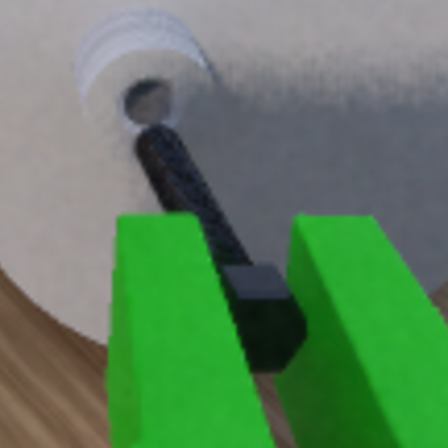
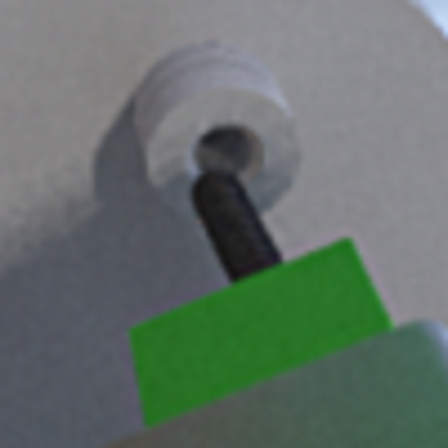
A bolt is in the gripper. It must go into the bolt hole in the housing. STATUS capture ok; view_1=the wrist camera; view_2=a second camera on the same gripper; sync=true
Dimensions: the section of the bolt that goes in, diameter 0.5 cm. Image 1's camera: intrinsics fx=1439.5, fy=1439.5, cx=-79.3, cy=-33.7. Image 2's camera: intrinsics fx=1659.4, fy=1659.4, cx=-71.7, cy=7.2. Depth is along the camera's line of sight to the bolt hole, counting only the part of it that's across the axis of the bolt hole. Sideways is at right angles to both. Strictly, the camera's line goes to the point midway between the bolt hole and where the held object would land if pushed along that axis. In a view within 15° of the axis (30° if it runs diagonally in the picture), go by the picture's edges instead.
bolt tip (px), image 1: [156, 144]
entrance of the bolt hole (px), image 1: [150, 107]
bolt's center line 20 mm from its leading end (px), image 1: [205, 234]
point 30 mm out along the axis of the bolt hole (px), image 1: [201, 261]
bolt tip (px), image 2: [214, 189]
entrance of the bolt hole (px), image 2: [224, 157]
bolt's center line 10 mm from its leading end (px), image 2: [244, 247]
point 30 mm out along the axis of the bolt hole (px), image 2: [290, 333]
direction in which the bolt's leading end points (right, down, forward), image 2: [-0.10, -0.40, 0.91]
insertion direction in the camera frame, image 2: [0.00, -0.37, 0.93]
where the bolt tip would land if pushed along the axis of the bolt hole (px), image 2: [206, 165]
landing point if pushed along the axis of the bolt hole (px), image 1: [149, 122]
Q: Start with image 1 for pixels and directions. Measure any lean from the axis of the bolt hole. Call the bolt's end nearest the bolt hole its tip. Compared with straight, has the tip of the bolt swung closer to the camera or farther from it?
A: farther
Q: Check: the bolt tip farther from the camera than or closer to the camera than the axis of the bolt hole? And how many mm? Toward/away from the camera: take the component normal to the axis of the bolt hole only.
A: 1.7 mm farther
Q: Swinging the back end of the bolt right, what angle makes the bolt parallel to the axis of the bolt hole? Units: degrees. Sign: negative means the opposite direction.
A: -5.2
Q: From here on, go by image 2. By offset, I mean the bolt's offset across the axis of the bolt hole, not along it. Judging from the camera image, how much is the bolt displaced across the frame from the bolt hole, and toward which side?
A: 1.9 mm toward the left
